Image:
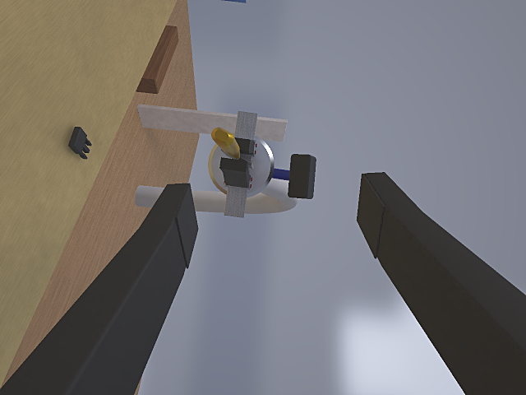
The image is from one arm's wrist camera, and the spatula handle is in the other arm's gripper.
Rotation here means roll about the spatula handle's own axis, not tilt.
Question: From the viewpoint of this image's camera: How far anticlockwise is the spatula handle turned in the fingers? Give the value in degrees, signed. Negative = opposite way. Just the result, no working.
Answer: -20
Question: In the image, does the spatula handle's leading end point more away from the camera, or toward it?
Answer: Toward
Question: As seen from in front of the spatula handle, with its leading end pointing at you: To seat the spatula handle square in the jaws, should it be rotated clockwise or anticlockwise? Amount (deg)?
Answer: 20° anticlockwise
